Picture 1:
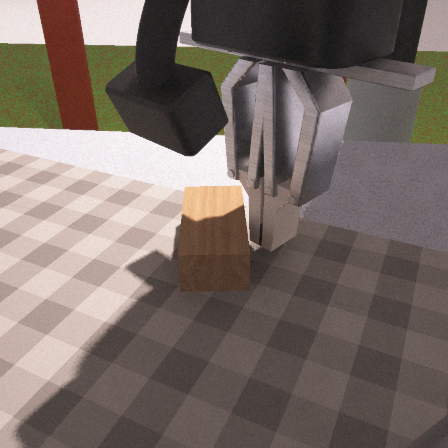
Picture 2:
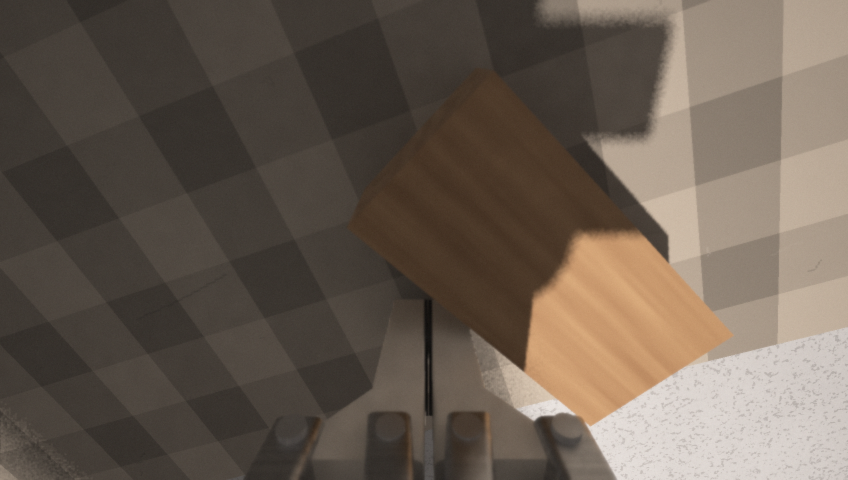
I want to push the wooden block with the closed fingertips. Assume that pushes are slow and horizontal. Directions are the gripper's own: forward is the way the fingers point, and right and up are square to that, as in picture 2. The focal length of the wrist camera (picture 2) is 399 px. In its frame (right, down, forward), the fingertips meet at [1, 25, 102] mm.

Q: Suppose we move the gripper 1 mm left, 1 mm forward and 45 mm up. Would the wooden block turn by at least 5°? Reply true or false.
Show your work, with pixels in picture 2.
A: The push goes from [428, 338] to [424, 162].
In picture 2, it goes mostly up.
The center of mass is at [536, 257]. Projected to the push's height, it's at [532, 250].
The push's line passes left of the center of mass.
Pushing up, left of the center of mass, turns it clockwise.
Answer: true

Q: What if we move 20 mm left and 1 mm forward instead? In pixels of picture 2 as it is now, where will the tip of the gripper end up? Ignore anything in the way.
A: [349, 336]

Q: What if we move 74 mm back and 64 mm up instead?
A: [427, 181]

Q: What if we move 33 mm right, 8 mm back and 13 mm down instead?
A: [560, 400]
